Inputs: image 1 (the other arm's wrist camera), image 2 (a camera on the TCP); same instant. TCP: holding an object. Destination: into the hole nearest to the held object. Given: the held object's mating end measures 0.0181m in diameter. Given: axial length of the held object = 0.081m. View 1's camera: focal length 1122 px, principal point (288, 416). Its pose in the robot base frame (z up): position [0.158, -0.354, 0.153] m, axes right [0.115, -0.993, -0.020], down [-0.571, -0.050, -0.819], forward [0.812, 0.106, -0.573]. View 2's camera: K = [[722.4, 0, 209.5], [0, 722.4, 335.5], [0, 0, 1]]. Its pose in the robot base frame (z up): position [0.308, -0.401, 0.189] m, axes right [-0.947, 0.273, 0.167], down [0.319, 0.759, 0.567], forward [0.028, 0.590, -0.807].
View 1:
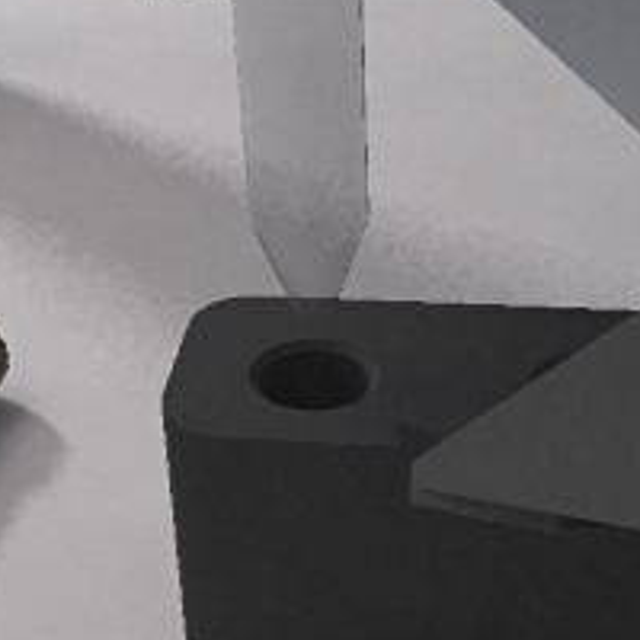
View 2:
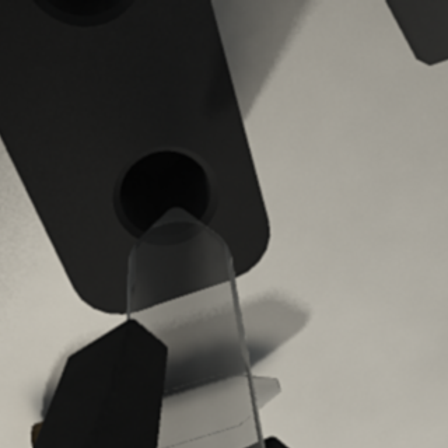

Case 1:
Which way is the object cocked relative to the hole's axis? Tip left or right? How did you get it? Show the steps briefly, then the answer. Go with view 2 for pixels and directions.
Tip at (176, 218)
50 mm back along its center line: (191, 406)
If it were straight, that would be at (224, 379)
The difference has a component of 40.2 px left
At about 7.34 px/mm, that's 40.2 / 7.34 = 5.5 mm
Its back end leans asin(5.5 / 50) = 6° that way, so its tip points right
So: Right
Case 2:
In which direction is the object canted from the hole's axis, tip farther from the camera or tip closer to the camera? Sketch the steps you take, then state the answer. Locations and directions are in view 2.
If it were straight, the object would be seen about 27° from end-on
It's seen about 31° from end-on
Its back end leans 31 - 27 = 4° farther from the camera, so its tip points closer to the camera
So: Closer
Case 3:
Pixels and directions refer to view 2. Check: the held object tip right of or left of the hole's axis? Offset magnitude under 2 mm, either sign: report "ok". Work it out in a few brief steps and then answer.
Tip at (176, 218), hole at (166, 197)
Gap along the axis ≈ 10.7 mm
Pushed straight in, it lands at (169, 195)
Its miss has a component of 3.8 px right
Scale that way ≈ 4.93 px/mm
Offset = 3.8 / 4.93 = 0.8 mm
So: ok
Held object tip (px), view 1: (315, 318)
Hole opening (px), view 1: (314, 373)
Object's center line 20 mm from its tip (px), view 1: (308, 195)
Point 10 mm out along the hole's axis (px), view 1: (313, 320)
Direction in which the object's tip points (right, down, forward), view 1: [0.07, 0.88, 0.47]
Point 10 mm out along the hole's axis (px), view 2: (172, 219)
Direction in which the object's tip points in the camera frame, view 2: [-0.08, -0.64, 0.76]
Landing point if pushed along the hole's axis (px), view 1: (315, 375)
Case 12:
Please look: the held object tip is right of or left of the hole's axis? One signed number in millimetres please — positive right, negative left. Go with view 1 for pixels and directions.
0.3
